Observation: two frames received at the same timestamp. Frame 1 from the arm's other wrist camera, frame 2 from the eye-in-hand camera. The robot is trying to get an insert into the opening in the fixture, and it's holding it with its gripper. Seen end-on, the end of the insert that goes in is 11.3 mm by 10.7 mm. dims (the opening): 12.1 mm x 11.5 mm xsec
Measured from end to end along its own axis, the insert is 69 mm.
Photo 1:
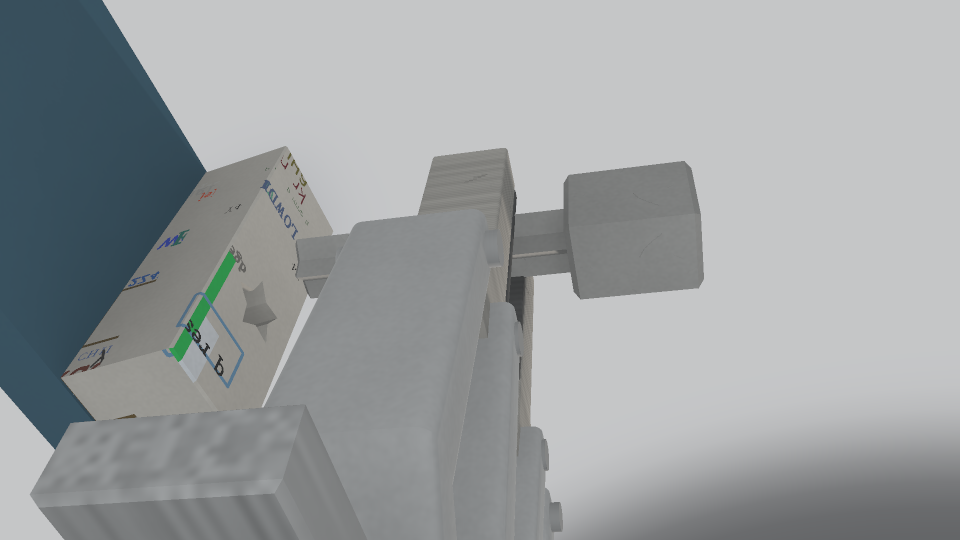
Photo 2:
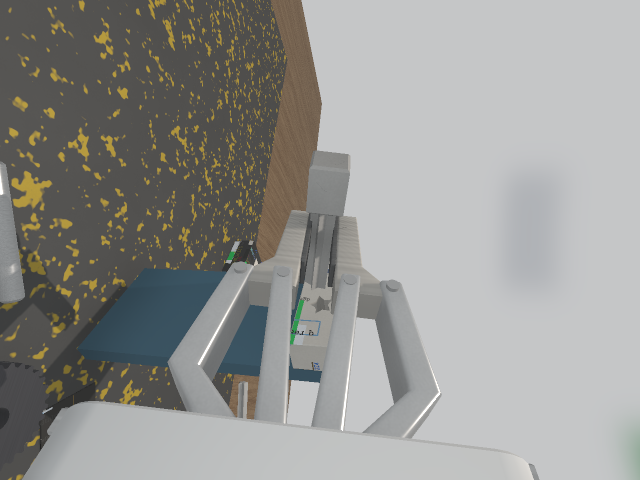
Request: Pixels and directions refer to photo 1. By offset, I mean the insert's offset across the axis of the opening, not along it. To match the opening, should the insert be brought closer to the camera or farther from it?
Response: Closer
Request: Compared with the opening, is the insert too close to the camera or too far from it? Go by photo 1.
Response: Too far
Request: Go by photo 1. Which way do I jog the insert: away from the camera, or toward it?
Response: toward
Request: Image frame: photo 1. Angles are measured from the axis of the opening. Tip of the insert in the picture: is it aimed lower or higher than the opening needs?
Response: higher
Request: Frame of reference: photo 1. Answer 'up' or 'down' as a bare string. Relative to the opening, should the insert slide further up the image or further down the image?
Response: down
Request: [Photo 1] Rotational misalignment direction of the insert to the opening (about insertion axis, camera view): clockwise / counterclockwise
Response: counterclockwise
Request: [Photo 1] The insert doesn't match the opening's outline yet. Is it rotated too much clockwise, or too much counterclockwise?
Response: It's rotated too much counterclockwise.
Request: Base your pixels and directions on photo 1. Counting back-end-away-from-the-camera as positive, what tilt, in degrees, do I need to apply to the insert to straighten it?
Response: -4.5 degrees
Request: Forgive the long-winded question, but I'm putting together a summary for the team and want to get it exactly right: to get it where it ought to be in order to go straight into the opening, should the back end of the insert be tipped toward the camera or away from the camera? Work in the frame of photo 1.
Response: Toward
